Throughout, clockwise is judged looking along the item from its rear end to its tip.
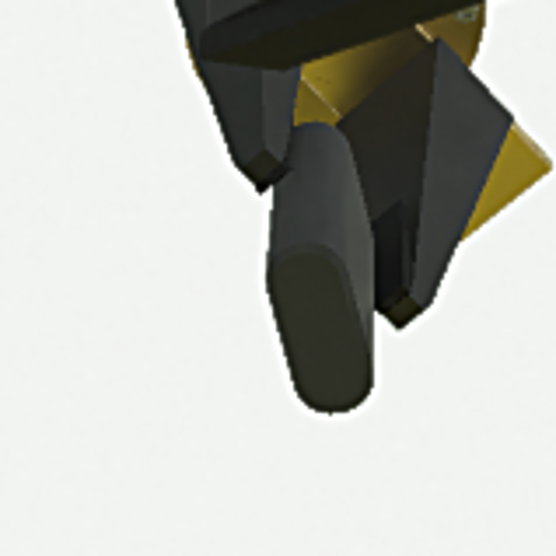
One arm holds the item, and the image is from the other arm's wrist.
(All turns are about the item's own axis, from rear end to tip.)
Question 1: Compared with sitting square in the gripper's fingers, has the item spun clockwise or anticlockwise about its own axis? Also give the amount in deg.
28 degrees anticlockwise

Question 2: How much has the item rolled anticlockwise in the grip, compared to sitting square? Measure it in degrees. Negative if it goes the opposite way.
28
